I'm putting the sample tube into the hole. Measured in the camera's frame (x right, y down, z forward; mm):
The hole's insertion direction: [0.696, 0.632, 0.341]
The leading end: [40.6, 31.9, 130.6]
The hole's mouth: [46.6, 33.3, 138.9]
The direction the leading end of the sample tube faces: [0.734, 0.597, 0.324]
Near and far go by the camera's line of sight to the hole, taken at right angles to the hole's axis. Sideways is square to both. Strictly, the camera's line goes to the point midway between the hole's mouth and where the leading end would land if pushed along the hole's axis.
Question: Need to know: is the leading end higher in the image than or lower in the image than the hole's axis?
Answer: Lower
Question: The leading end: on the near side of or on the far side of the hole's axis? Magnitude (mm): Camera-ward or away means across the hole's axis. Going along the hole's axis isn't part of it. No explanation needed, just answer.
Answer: 6.1 mm to the near side
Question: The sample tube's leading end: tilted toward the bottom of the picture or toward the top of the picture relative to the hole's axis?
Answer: Up
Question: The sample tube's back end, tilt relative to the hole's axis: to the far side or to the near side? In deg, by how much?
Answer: 1 degree to the far side
